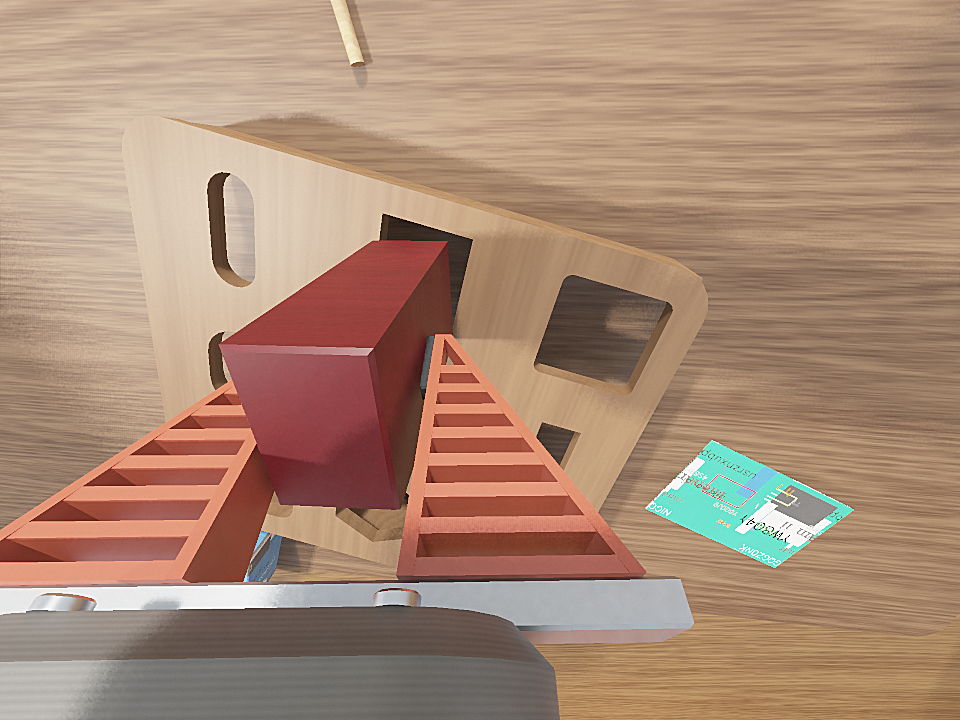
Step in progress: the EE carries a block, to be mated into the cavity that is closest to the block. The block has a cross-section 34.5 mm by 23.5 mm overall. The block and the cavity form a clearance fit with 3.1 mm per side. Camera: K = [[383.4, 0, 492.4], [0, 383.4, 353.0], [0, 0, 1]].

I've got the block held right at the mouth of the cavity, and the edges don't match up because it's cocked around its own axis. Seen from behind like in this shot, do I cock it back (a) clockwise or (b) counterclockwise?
a
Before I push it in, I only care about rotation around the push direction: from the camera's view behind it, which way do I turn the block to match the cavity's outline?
Clockwise
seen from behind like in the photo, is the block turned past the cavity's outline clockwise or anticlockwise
anticlockwise
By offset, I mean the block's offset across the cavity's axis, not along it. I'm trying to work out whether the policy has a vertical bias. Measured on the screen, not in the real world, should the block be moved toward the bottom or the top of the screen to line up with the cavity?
Top
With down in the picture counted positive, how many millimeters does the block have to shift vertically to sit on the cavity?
-1.3 mm
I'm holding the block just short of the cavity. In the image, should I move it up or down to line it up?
up
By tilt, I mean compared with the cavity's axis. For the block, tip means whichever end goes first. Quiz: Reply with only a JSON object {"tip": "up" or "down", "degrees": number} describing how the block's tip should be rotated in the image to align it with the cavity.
{"tip": "down", "degrees": 3}
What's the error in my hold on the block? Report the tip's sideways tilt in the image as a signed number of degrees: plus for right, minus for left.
-3°
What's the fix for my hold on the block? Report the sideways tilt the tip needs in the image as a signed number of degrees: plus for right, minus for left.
3°
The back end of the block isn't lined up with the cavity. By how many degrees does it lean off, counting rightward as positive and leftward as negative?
+3°
